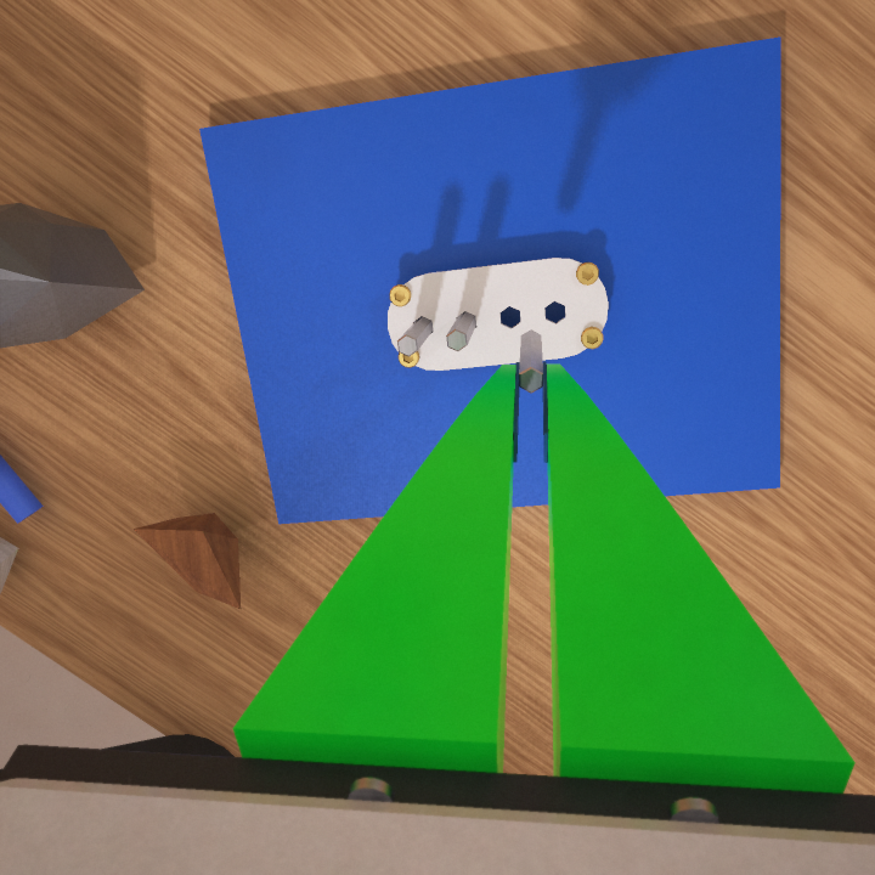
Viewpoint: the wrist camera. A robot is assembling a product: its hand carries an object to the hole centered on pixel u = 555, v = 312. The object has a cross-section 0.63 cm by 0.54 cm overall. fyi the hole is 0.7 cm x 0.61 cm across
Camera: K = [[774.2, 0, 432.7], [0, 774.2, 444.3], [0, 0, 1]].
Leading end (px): (531,340)
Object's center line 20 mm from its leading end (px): (531,359)
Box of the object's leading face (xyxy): [521, 329, 541, 351]
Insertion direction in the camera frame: [0.12, -0.30, 0.95]
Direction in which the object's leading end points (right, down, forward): [0.12, -0.35, 0.93]
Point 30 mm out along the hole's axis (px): (558,328)

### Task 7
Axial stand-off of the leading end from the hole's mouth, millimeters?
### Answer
Hard to tell when looking along the axis: roughly 10 to 35 mm. A side view would settle it.
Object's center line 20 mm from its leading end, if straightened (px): (530,354)
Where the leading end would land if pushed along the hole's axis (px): (531,324)

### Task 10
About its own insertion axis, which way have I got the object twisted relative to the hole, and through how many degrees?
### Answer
Clockwise, through 6 degrees.

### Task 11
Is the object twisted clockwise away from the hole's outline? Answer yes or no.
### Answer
Yes

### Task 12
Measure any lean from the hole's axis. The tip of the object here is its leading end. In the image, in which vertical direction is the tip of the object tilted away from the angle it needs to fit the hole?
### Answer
Up

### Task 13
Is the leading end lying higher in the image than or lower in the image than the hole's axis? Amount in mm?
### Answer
3.8 mm lower

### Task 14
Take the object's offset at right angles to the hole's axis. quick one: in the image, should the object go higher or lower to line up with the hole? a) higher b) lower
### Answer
a

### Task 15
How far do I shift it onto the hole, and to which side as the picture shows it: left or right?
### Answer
7.0 mm to the right

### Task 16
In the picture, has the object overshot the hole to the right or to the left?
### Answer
It has overshot to the left.
